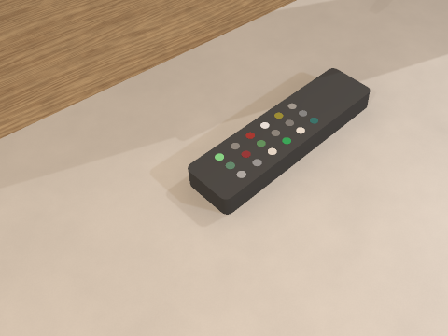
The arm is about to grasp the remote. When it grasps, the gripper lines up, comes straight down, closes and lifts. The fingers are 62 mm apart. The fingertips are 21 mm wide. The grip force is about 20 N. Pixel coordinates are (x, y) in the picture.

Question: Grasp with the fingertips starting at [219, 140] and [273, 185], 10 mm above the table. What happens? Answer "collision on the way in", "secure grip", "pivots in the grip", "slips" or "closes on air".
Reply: secure grip
